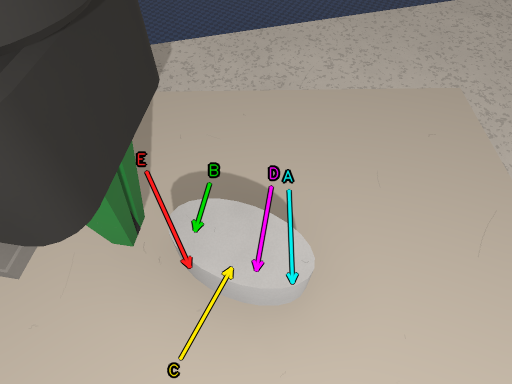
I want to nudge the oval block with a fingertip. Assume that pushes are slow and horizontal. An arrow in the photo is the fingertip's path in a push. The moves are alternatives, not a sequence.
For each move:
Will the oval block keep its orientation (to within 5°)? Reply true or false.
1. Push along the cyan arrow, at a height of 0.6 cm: false
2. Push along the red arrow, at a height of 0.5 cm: false
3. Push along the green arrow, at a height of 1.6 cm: false
